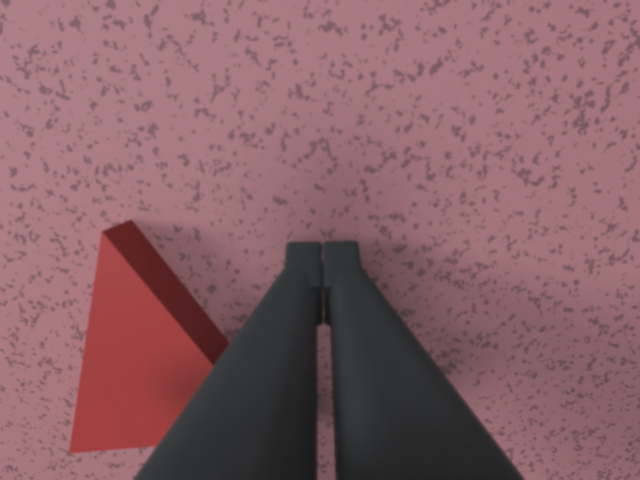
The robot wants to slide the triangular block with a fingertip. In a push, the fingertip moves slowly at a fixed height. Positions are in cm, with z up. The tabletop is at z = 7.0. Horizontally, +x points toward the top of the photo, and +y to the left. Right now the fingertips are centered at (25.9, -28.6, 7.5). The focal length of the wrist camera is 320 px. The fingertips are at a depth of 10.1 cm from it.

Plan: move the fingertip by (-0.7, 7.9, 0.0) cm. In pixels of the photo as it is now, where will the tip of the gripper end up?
(77, 282)

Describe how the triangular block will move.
It slides, and turns counterclockwise by about 50° (seen from above).
